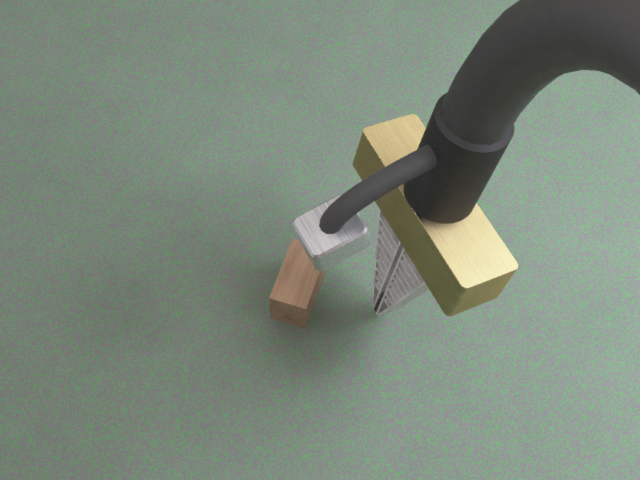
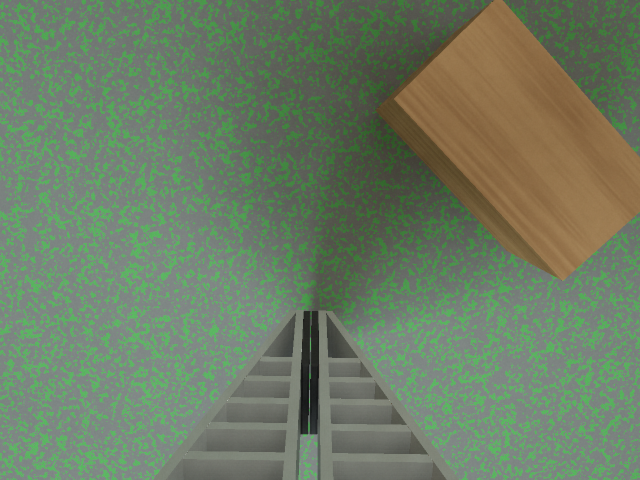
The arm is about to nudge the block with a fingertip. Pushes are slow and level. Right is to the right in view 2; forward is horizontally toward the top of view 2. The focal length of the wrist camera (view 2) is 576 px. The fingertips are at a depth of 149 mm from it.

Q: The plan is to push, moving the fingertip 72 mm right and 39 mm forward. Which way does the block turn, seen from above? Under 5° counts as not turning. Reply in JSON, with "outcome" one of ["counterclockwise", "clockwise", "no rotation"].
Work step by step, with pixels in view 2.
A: The push goes from [310, 341] to [598, 191].
In view 2, it goes mostly right.
The center of mass is at [503, 144]. Projected to the push's height, it's at [497, 144].
The push's line passes below the center of mass.
Pushing right, below the center of mass, turns it counterclockwise.
Answer: {"outcome": "counterclockwise"}

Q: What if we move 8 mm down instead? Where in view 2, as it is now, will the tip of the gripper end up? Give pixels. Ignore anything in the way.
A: [310, 331]
